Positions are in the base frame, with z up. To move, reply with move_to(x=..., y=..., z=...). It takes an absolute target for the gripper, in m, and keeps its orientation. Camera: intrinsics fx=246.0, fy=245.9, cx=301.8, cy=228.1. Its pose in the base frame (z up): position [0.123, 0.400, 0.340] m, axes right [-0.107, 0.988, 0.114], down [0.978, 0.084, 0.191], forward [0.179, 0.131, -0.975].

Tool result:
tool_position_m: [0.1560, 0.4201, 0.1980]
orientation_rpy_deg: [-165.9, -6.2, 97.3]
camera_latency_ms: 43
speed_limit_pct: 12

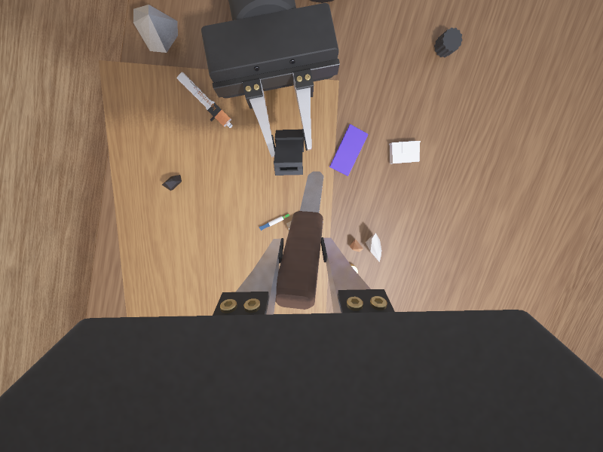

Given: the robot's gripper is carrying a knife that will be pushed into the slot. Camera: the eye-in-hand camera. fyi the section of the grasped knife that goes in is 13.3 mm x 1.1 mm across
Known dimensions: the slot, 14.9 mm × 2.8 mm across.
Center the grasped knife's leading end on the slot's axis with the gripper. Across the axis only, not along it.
move_to(x=0.1600, y=0.3961, z=0.1947)
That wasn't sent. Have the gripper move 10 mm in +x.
move_to(x=0.1660, y=0.4201, z=0.1980)
